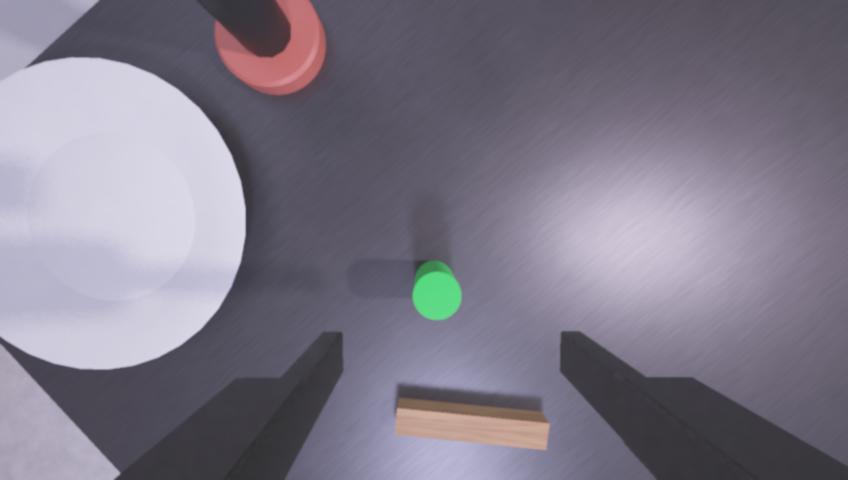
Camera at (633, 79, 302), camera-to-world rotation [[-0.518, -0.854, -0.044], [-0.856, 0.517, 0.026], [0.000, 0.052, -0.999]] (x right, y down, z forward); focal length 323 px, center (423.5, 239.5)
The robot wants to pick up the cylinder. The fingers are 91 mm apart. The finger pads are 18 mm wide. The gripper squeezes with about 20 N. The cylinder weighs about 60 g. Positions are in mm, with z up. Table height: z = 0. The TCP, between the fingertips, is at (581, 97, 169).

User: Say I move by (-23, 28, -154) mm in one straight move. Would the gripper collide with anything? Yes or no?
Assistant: No

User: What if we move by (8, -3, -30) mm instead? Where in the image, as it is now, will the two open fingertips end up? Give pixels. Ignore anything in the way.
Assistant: (354, 312) and (532, 311)

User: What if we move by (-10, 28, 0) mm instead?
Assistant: (299, 404) and (514, 404)

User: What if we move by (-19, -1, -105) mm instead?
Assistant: (393, 316) and (515, 316)

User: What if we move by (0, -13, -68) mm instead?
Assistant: (387, 298) and (532, 298)
